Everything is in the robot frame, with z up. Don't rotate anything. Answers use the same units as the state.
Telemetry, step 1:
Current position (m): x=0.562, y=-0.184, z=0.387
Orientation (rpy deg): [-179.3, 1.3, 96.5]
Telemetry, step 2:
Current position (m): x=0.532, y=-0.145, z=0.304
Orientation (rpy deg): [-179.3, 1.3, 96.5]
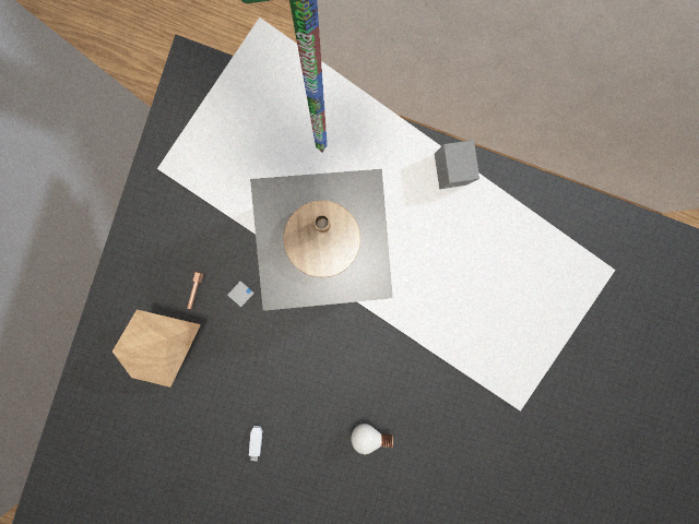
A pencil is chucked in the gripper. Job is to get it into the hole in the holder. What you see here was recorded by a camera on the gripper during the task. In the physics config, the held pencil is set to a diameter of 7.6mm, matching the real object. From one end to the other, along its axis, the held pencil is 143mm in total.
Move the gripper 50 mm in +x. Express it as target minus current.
x=0.050, y=0.000, z=0.000
